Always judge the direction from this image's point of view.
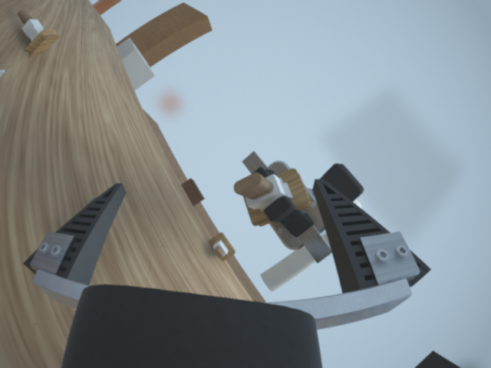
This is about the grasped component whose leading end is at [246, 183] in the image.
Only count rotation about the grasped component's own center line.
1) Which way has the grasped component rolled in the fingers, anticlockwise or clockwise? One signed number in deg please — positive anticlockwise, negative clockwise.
-16
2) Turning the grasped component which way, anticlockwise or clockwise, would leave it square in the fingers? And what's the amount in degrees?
16 degrees anticlockwise
